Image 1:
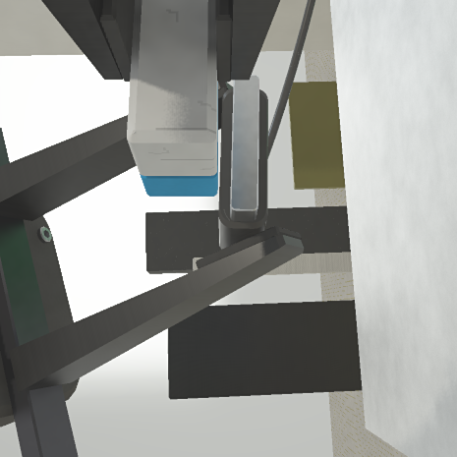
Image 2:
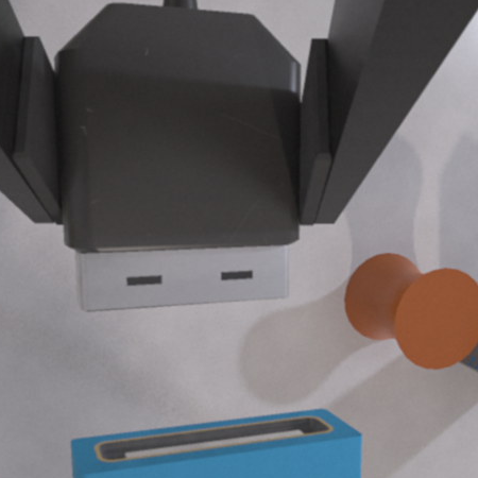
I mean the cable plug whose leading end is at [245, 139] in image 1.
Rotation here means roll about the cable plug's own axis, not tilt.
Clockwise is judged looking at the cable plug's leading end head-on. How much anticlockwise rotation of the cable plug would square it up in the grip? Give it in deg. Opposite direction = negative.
20
